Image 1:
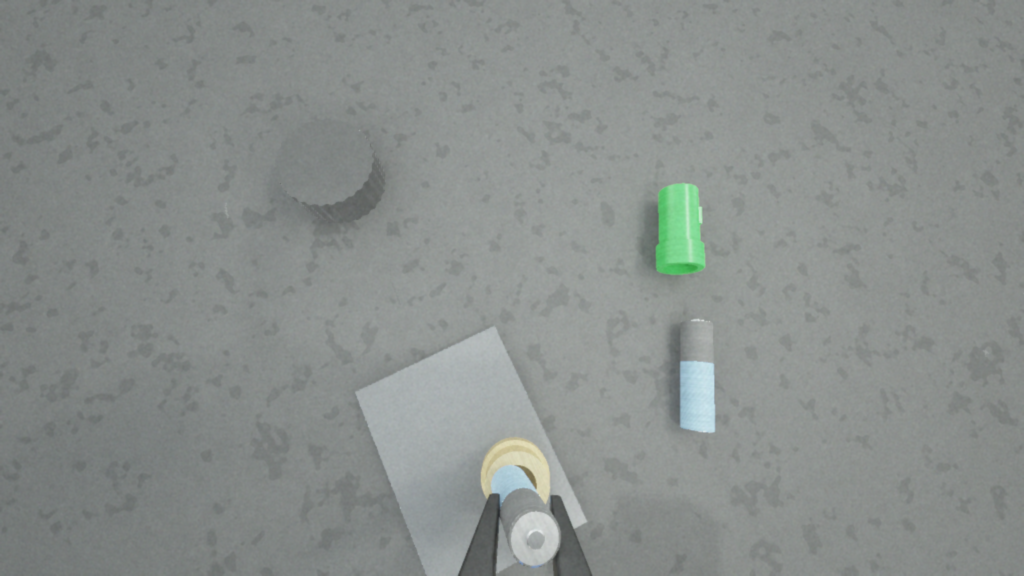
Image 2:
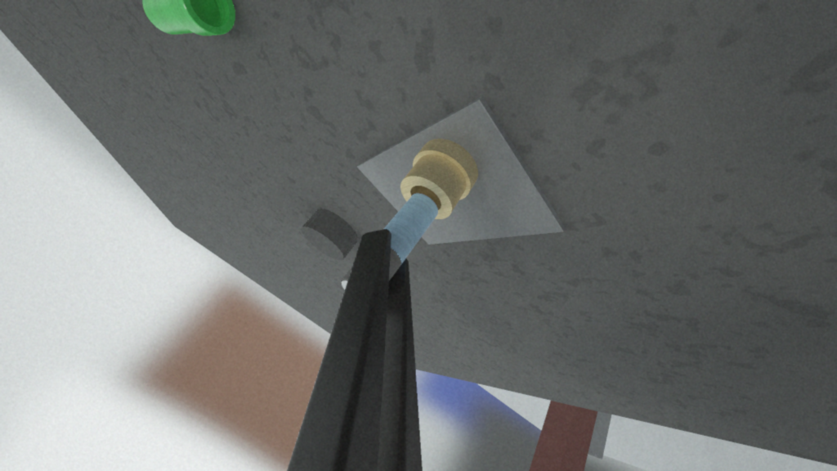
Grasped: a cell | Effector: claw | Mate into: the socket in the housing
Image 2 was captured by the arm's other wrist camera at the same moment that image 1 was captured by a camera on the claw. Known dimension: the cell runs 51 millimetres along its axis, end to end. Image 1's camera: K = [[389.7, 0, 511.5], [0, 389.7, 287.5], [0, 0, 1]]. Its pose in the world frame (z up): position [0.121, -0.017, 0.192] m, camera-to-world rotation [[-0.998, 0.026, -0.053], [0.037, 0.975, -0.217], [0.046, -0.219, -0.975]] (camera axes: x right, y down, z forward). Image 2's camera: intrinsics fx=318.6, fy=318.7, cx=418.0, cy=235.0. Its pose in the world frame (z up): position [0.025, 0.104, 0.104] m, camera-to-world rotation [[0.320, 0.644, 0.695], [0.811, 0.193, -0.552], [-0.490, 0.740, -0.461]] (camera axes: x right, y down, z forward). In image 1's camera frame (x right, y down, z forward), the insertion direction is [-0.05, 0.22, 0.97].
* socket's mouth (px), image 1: (517, 485)
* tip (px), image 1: (509, 484)
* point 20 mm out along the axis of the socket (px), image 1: (520, 502)
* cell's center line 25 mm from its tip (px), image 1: (519, 506)
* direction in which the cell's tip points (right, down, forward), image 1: [-0.14, 0.20, 0.97]
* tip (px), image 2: (424, 205)
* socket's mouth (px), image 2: (425, 198)
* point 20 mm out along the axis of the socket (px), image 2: (402, 232)
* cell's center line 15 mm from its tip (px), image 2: (406, 228)
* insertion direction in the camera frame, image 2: [0.49, -0.74, 0.46]
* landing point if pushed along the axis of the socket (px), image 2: (425, 203)
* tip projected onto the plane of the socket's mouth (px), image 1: (509, 483)

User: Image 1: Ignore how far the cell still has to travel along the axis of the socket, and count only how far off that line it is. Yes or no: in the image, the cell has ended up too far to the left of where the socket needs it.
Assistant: Yes

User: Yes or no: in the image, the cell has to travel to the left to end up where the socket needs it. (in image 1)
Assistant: No

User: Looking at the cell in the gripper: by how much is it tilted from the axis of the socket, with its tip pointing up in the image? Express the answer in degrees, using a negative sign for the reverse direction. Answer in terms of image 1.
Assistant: 1

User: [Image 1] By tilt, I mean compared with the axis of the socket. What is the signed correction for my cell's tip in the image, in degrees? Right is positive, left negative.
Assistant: 6°

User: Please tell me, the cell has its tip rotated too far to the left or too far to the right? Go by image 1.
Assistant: Too far to the left.
